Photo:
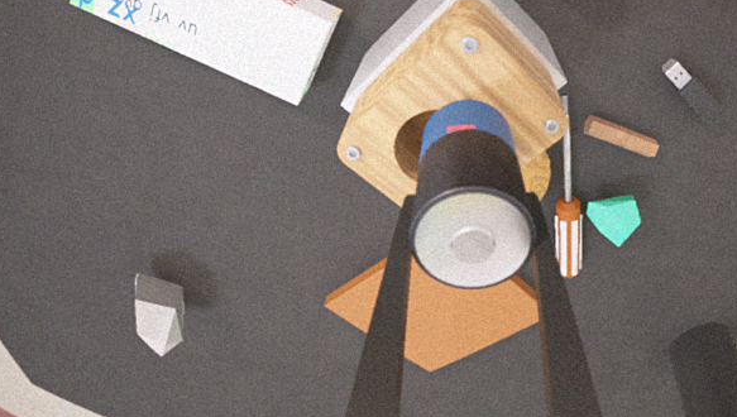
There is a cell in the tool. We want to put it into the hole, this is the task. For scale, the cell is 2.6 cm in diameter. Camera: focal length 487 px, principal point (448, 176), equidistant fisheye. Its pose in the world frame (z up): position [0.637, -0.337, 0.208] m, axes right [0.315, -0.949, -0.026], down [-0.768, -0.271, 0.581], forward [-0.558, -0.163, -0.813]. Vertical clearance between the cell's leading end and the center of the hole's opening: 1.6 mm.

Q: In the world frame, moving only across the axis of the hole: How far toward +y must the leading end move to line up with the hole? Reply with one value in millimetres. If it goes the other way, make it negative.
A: 6.3

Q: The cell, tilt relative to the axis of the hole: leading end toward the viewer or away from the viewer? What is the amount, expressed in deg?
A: Away, 7°

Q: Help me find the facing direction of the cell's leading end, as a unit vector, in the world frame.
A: [-0.12, -0.02, -0.99]

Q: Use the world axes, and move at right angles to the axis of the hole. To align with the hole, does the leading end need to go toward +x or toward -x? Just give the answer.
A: -x

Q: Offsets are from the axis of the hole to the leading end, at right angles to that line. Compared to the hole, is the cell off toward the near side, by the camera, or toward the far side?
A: Toward the near side, 4.8 mm.

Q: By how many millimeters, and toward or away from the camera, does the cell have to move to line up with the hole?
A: 4.8 mm away from the camera.

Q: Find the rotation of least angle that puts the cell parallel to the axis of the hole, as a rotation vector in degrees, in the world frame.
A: [1, -7, 0]

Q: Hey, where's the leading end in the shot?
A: (467, 140)

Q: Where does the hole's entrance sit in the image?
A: (439, 150)

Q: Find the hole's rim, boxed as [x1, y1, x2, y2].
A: [393, 109, 486, 187]

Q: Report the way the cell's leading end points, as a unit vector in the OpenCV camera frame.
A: [0.01, -0.48, 0.88]

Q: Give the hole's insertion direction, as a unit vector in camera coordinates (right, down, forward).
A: [0.03, -0.58, 0.81]

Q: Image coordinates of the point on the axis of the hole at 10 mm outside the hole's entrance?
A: (438, 169)

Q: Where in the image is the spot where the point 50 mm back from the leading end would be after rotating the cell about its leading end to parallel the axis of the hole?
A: (468, 265)

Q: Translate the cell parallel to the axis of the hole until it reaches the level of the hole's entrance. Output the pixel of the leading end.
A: (467, 138)

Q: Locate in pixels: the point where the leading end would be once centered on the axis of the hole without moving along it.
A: (439, 153)
